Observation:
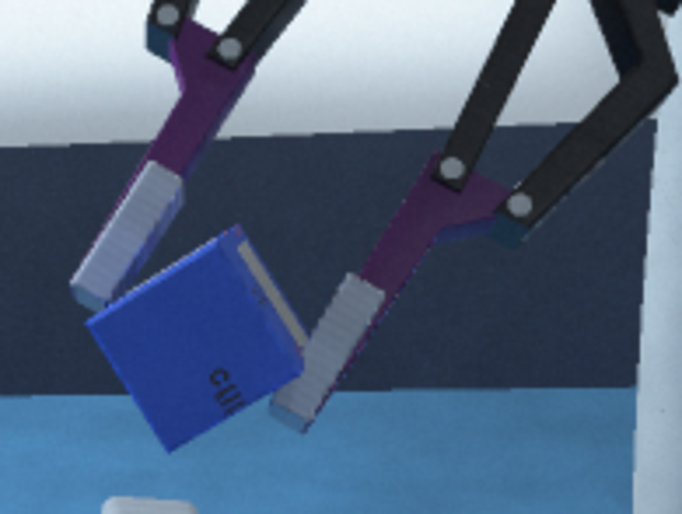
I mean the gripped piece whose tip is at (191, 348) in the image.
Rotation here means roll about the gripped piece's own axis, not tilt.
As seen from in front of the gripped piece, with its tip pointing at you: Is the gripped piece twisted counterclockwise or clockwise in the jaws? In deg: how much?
Clockwise, 28°
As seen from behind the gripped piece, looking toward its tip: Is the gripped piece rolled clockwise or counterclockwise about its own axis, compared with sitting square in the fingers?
Counterclockwise
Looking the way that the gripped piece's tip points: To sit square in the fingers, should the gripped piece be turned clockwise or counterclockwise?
Clockwise
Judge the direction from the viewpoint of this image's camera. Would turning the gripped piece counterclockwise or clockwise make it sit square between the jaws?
Counterclockwise
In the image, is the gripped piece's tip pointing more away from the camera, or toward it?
Toward
